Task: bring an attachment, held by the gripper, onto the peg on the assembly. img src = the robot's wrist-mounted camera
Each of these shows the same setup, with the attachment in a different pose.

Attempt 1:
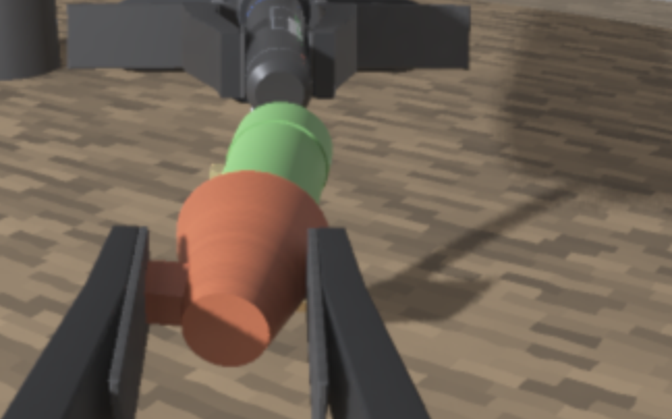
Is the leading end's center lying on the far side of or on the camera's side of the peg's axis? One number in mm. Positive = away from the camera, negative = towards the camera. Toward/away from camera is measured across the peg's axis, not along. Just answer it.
0.1

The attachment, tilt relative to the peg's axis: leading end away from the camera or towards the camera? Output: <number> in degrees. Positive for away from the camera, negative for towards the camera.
1

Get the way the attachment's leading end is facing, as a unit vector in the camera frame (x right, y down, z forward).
[0.15, -0.48, 0.86]

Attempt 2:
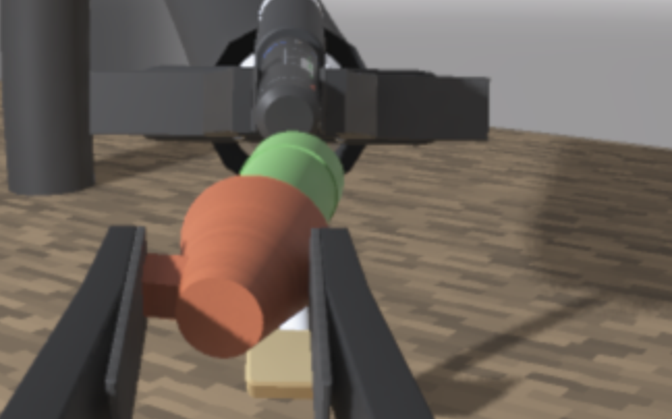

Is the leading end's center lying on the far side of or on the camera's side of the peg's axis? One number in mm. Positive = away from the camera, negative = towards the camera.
4.5

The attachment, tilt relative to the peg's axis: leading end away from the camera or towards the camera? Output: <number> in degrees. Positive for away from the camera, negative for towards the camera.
0

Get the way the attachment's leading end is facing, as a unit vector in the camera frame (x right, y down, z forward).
[0.20, -0.36, 0.91]

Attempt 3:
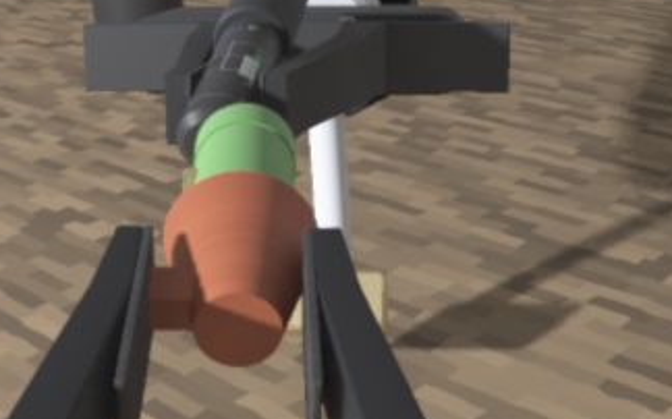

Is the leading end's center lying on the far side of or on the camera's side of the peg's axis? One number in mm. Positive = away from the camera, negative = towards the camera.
-3.1

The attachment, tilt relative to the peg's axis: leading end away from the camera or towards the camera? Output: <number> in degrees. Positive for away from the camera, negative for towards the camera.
5

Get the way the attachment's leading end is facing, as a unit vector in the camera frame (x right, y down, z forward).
[0.00, -0.48, 0.88]

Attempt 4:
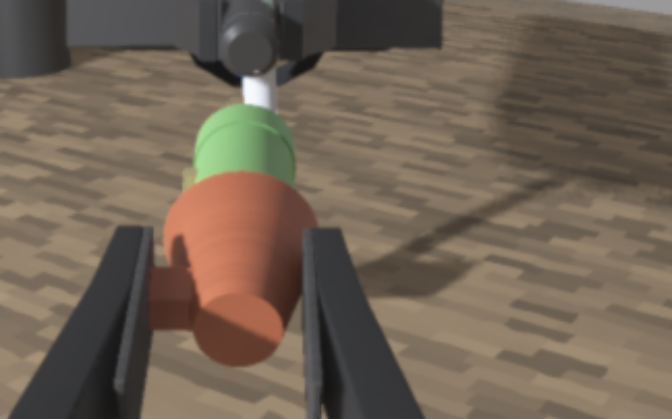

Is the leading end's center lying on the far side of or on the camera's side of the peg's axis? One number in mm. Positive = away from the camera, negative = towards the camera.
0.0

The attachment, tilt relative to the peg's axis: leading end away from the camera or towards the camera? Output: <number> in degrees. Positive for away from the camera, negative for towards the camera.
0

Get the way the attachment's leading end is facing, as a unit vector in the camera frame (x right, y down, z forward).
[0.00, -0.48, 0.88]

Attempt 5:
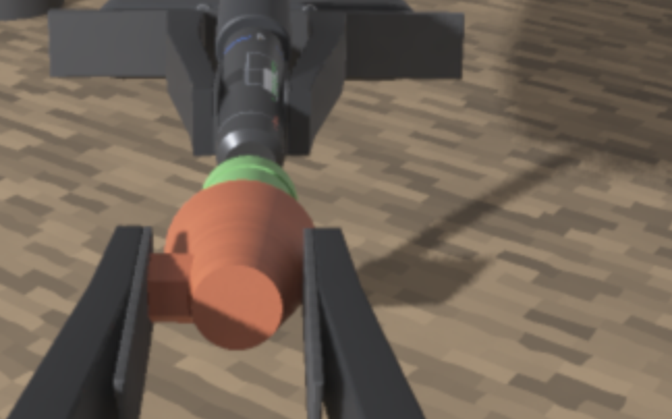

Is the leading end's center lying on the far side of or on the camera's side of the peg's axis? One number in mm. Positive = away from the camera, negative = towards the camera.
0.4

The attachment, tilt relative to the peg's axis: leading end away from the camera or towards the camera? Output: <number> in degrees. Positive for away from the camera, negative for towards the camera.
20

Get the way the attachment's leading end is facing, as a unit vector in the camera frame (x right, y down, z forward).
[0.02, -0.26, 0.97]

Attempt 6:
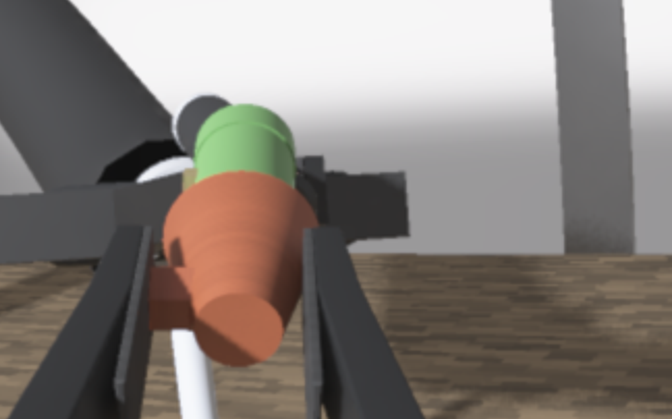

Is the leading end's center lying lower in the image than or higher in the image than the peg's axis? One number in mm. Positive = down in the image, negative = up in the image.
-13.6

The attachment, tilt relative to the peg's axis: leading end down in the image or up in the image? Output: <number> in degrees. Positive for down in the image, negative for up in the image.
-15

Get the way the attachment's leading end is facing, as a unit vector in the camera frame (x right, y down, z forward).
[0.00, -0.48, 0.88]

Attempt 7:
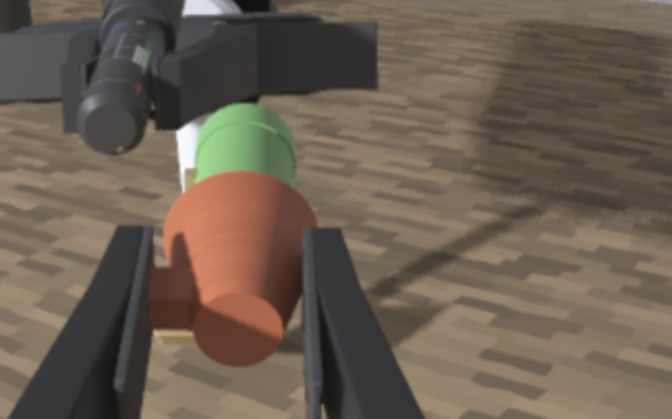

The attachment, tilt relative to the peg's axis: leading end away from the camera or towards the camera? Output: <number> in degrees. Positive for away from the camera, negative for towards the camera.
0

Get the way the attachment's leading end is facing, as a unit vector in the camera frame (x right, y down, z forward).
[0.00, -0.48, 0.88]

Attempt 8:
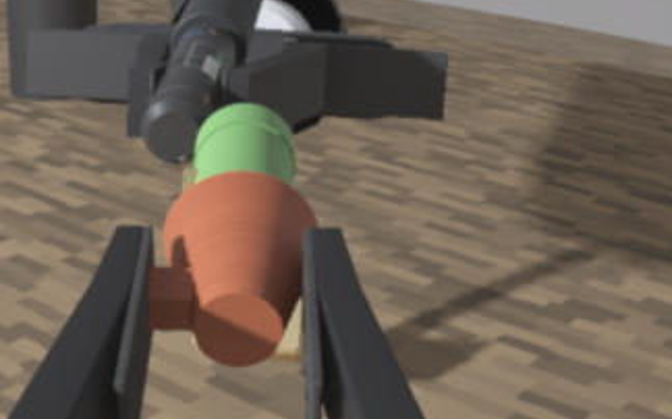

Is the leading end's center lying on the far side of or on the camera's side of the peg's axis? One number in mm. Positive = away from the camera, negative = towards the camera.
-5.0

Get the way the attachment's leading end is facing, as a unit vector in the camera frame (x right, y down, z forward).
[0.00, -0.48, 0.88]
